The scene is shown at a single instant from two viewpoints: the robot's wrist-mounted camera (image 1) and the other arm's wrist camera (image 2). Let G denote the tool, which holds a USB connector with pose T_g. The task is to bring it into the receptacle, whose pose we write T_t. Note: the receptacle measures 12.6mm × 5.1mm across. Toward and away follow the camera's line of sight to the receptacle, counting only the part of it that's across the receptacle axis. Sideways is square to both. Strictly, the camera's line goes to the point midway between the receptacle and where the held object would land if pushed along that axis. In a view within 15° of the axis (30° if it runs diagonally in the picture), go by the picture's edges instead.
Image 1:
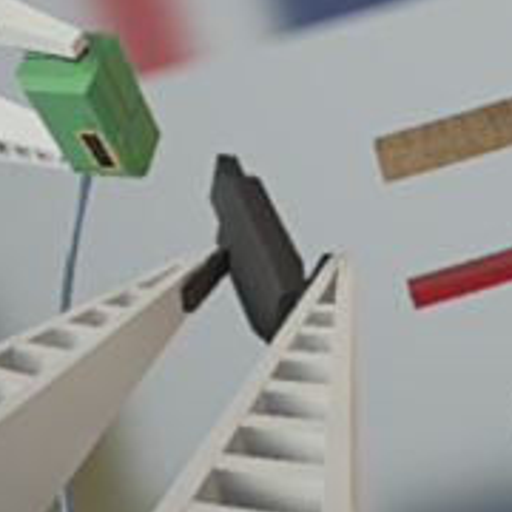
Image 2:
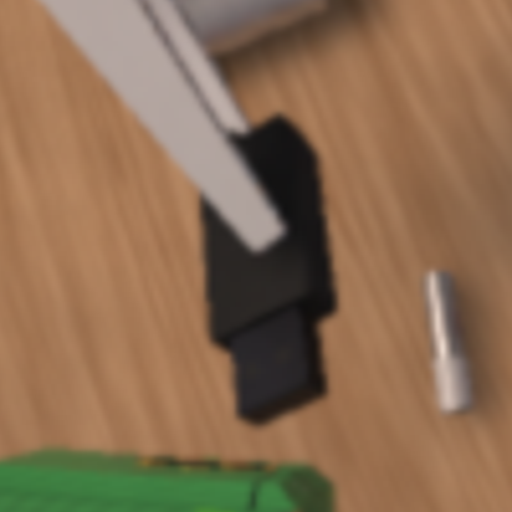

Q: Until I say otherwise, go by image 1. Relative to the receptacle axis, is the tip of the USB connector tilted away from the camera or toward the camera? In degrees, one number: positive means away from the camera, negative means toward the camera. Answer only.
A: 28
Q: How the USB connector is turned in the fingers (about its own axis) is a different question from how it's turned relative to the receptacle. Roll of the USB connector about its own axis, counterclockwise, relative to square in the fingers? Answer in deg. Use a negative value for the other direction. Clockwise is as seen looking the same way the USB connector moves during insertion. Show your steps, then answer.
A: Across its tip, its midline runs from (212, 176) to (232, 177)
Square in the fingers, that would run from (212, 179) to (232, 173)
So it's rolled about 22° clockwise
So: -22
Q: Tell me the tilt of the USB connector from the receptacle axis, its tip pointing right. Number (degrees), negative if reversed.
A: -19
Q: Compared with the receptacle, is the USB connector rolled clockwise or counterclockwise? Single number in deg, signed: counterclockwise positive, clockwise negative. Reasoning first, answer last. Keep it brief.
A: Across its tip, its midline runs from (212, 176) to (232, 177)
Matched to the receptacle, that would run from (212, 180) to (231, 173)
So it's rolled about 26° clockwise
So: -26
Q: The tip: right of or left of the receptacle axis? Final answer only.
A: Right
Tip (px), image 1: (222, 176)
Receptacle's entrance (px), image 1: (98, 151)
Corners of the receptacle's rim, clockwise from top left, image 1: (79, 132), (97, 134), (117, 168), (99, 167)
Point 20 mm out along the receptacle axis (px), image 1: (70, 222)
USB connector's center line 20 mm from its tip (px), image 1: (247, 234)
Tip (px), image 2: (282, 407)
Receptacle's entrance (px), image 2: (207, 464)
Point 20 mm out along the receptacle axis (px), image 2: (210, 272)
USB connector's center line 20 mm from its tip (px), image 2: (268, 278)
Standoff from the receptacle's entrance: 3.7 mm
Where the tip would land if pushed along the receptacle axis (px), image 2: (282, 436)
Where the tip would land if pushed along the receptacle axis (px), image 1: (226, 163)
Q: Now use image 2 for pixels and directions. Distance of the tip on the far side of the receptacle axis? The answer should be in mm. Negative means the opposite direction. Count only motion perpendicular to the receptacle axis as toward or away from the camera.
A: 30.8
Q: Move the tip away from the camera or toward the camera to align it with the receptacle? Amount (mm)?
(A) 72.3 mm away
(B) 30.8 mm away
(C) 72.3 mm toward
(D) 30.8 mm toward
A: D
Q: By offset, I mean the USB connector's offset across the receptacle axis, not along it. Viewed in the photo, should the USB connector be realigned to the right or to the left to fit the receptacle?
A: Left
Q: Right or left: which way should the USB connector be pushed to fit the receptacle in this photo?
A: It should be pushed to the left.
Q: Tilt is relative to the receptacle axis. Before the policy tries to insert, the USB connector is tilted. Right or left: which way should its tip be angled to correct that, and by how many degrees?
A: Left, 5 degrees
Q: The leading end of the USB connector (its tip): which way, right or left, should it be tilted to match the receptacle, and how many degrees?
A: Left, 5°
